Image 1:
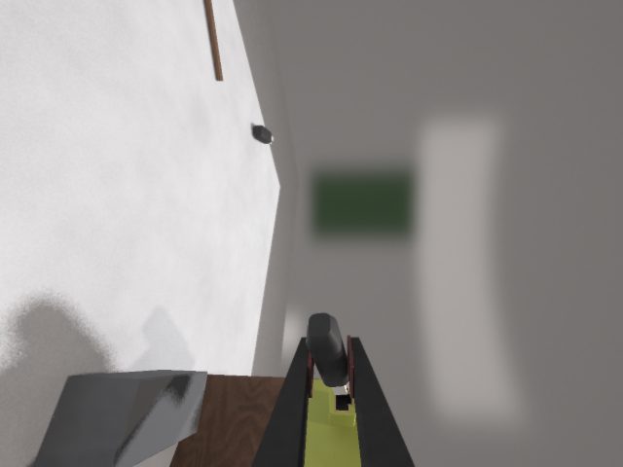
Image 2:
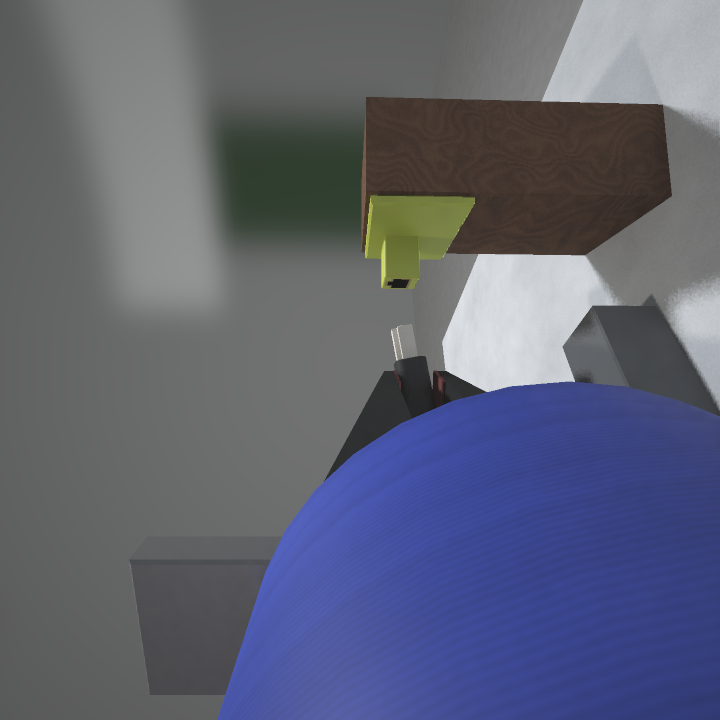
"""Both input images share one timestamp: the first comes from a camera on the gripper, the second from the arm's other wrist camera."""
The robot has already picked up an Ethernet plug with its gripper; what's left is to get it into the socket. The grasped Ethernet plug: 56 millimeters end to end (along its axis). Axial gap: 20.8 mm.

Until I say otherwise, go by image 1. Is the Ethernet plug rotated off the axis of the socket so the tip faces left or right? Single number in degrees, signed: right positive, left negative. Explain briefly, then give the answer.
Tip at (340, 383)
50 mm back along its center line: (322, 332)
If it were straight, that would be at (341, 332)
The difference has a component of 19.6 px left
At about 2.28 px/mm, that's 19.6 / 2.28 = 8.6 mm
Its rear end leans asin(8.6 / 50) = 10° that way, so its tip points right
=> 10
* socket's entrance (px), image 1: (341, 398)
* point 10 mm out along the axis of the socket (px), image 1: (342, 391)
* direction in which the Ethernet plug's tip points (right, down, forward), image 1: [0.22, 0.79, 0.58]
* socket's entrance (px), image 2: (400, 283)
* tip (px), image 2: (403, 327)
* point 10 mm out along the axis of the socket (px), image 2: (400, 304)
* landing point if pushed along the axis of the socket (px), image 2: (402, 283)
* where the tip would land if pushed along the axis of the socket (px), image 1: (339, 398)

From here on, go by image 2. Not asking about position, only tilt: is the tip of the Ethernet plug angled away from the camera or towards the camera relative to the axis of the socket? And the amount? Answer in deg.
towards, 1°
